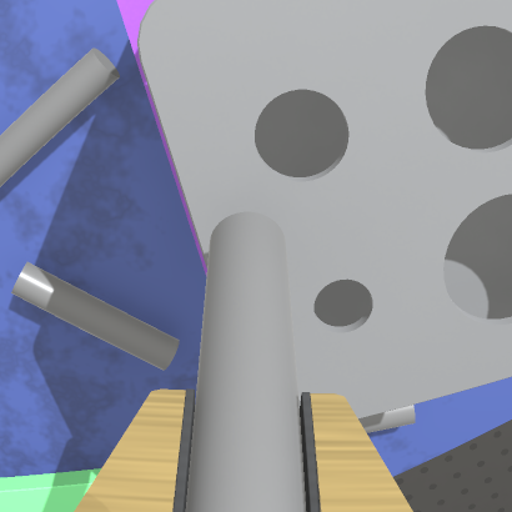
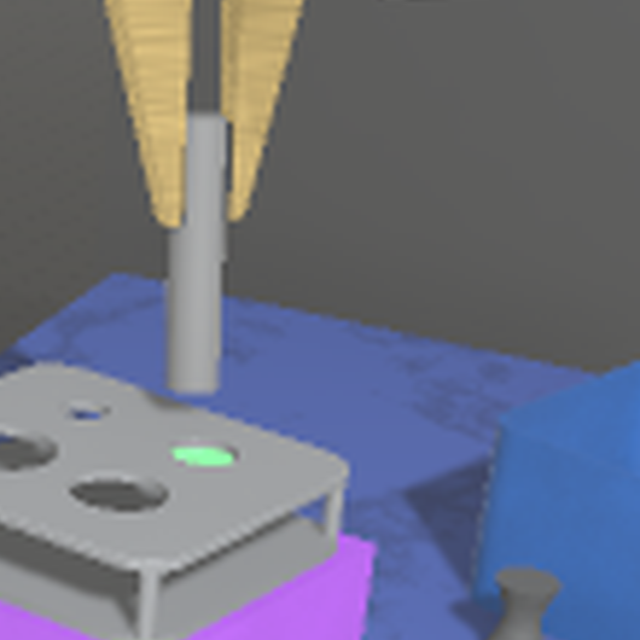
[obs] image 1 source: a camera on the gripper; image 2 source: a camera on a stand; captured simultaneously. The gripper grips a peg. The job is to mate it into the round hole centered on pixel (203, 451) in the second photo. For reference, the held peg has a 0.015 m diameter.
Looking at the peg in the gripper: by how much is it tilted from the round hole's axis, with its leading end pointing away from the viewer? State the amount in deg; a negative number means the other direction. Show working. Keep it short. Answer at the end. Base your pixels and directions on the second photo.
If it were straight, the peg would be seen about 70° from end-on
It's seen about 78° from end-on
Its tail end leans 78 - 70 = 8° away from the viewer, so its leading end points toward the viewer
Answer: -8
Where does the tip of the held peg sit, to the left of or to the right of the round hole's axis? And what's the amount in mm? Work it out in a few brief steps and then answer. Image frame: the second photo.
Leading end at (191, 387), round hole at (203, 451)
Gap along the axis ≈ 9.7 mm
Pushed straight in, it lands at (188, 420)
Its miss has a component of 18.5 px to the left
Scale that way ≈ 3.62 px/mm
Offset = 18.5 / 3.62 = 5.1 mm
Answer: 5.1 mm left
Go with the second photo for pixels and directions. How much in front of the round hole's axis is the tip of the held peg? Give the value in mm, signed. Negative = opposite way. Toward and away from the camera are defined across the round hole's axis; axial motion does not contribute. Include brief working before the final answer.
The second photo: leading end at (191, 387), round hole at (203, 451)
The first photo: leading end at (247, 245), round hole at (302, 136)
Let g be the gap along the axis, d the offset away from the second photo's camera, and s the offset to the right in the second photo
s ≈ -5.1 mm
In the second photo it looks 17.2 mm out along the axis: 0.93 g + 0.37 d = 17.2
In the first photo it looks -18.8 mm across the axis (right is positive): -0.93 d - 0.36 s = -18.8
Solving: g = 9.7 mm, d = 22.2 mm
Answer: -22.2
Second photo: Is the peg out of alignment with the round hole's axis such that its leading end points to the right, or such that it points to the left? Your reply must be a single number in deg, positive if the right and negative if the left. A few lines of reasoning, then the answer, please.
Leading end at (191, 387)
50 mm back along its center line: (196, 205)
If it were straight, that would be at (210, 212)
The difference has a component of 15.1 px to the left
At about 3.7 px/mm, that's 15.1 / 3.7 = 4.1 mm
Its tail end leans asin(4.1 / 50) = 5° that way, so its leading end points to the right
Answer: +5
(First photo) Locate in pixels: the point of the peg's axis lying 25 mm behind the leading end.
(247, 322)
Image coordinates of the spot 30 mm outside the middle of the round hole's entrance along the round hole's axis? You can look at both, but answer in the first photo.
(322, 179)
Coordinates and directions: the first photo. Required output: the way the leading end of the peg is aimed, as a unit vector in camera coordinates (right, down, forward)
[0.05, -0.54, 0.84]
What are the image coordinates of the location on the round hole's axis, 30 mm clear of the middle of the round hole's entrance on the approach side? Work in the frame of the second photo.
(215, 346)
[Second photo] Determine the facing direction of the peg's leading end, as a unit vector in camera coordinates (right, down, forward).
[-0.02, 0.94, 0.35]
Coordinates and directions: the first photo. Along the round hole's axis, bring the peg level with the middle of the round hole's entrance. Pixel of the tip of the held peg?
(246, 227)
